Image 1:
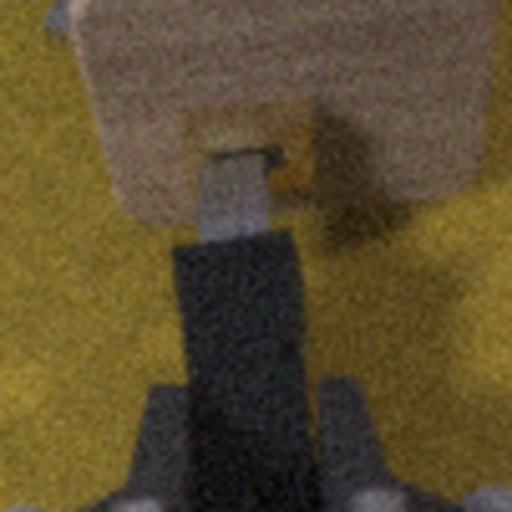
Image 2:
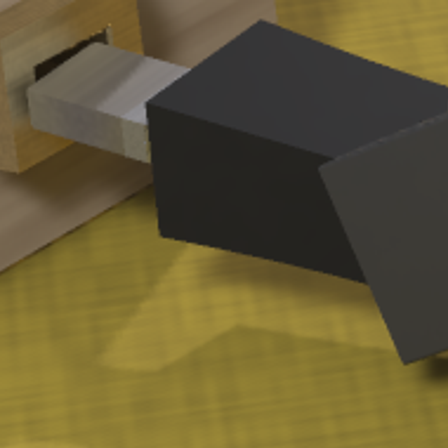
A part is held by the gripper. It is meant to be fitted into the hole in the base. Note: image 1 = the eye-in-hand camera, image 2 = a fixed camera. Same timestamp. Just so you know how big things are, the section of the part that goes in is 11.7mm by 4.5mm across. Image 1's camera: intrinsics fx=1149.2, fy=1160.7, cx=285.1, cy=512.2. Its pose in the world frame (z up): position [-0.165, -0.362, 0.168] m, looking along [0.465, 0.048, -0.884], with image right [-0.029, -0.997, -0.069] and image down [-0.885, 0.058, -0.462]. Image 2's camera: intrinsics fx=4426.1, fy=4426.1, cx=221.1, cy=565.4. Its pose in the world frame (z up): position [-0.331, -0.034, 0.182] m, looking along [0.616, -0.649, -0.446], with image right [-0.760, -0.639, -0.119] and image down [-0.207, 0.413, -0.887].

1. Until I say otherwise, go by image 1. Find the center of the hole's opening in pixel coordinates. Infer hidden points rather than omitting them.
[249, 161]

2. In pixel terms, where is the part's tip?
[230, 166]

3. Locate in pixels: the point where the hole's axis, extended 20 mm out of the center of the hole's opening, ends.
[256, 252]

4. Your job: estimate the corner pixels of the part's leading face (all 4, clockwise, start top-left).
[196, 164], [260, 153], [264, 169], [202, 180]

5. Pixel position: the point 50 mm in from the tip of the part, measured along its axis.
[253, 432]

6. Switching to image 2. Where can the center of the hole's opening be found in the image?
[76, 70]

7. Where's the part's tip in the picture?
[61, 83]

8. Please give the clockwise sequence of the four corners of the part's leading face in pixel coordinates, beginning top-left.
[26, 88], [91, 43], [96, 79], [31, 124]

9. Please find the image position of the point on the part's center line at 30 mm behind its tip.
[291, 151]

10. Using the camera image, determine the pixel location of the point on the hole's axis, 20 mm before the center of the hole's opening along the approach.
[224, 95]

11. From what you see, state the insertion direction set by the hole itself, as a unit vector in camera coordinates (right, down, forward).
[-0.78, -0.19, 0.59]

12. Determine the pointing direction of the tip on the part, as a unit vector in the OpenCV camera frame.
[-0.80, -0.29, 0.53]

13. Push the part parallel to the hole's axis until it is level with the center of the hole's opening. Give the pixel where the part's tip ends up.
[56, 83]

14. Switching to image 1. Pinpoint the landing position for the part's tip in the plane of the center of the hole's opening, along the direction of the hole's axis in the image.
[230, 163]

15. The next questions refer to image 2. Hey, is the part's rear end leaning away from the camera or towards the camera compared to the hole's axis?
away

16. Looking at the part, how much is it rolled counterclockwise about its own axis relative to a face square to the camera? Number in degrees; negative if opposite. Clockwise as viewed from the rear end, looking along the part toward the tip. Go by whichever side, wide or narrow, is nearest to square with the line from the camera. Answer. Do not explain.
36

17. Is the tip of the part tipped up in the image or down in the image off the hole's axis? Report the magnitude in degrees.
up, 6 degrees

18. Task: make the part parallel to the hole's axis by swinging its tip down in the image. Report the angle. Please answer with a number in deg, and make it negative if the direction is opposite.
6

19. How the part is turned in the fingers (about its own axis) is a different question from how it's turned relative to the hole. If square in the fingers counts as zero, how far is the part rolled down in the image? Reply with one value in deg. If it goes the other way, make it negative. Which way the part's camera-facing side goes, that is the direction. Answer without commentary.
9

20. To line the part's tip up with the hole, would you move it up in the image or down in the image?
up

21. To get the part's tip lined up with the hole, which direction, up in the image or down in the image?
up

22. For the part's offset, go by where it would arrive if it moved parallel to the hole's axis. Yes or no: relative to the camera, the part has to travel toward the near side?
No

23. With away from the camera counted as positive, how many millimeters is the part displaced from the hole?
-2.9 mm
